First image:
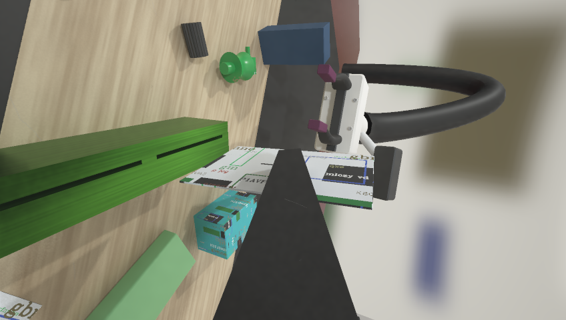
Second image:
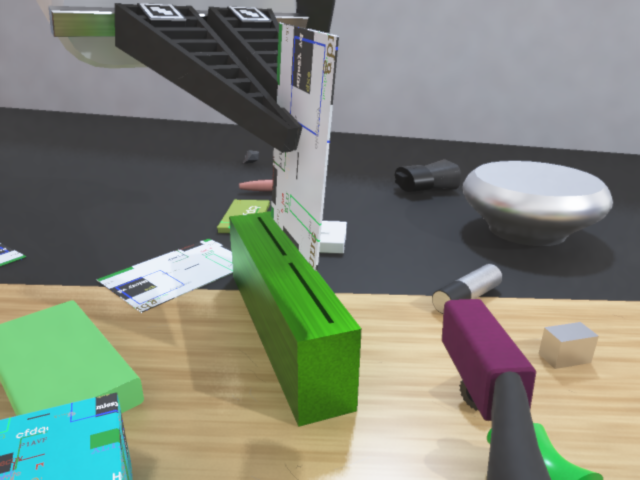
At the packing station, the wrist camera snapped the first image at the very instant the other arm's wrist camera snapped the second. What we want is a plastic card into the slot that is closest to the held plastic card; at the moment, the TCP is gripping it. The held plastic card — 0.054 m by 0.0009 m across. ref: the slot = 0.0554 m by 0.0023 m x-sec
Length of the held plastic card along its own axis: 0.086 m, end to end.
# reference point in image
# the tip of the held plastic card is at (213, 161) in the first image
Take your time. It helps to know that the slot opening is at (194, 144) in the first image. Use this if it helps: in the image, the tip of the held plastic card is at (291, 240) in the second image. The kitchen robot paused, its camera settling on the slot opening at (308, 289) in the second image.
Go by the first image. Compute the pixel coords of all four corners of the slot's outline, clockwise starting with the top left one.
(156, 155), (221, 134), (222, 137), (157, 159)

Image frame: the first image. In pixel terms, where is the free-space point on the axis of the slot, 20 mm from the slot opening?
(220, 149)

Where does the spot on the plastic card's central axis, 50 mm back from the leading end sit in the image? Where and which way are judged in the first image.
(297, 169)

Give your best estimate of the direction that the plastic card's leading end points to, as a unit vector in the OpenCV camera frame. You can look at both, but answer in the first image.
[-0.94, -0.08, 0.33]

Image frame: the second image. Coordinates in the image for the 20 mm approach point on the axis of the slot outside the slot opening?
(308, 248)

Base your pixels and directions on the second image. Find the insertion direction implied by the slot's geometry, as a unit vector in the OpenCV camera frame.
[0.00, 0.91, 0.40]

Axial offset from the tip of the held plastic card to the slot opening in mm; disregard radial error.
20.8 mm

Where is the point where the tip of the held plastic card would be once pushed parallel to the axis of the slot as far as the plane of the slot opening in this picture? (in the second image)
(292, 282)

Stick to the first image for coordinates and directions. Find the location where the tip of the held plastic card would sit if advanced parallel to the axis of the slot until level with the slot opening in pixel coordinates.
(185, 155)

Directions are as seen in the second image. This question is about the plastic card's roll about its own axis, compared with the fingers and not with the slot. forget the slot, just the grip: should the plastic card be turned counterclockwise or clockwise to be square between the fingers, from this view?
counterclockwise

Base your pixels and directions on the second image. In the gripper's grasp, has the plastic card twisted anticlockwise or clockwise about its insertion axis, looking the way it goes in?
Clockwise

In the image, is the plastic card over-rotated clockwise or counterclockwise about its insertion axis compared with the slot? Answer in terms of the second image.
counterclockwise

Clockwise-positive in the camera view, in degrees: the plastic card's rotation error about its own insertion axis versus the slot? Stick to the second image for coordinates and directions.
-4°

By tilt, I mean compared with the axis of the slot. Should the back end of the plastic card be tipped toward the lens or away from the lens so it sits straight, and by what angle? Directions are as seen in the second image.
Away from the lens, 2°

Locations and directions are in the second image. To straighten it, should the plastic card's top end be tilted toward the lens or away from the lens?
Away from the lens, 2 degrees.

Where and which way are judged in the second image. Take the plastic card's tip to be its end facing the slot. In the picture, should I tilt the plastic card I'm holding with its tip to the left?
No

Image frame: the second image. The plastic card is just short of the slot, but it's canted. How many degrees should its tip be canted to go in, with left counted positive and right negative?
-4°

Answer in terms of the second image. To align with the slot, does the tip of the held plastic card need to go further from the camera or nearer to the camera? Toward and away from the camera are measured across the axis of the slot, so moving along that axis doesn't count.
nearer

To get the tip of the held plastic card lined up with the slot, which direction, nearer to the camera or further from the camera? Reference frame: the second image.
nearer
